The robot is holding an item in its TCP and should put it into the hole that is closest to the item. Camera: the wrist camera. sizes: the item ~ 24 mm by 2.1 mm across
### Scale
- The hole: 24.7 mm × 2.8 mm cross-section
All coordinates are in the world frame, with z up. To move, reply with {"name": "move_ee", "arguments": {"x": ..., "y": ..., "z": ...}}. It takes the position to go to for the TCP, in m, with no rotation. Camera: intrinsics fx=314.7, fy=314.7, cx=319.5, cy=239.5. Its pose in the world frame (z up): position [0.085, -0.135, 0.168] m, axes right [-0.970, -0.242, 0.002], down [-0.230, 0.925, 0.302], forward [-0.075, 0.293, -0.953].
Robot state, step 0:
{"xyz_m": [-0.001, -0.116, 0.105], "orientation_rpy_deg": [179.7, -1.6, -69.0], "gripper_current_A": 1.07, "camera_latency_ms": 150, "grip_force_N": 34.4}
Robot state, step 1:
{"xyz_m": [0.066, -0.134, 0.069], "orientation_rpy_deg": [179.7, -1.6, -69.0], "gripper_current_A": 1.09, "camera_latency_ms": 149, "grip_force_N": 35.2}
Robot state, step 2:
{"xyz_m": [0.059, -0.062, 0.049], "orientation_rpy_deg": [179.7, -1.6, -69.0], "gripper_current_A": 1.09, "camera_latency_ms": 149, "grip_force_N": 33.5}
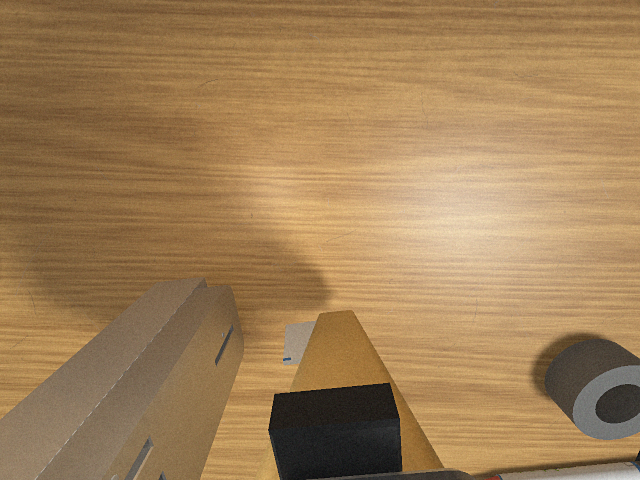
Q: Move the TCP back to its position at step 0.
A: {"name": "move_ee", "arguments": {"x": -0.001, "y": -0.116, "z": 0.105}}
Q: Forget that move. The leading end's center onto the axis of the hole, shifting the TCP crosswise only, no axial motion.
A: {"name": "move_ee", "arguments": {"x": 0.060, "y": -0.064, "z": 0.048}}
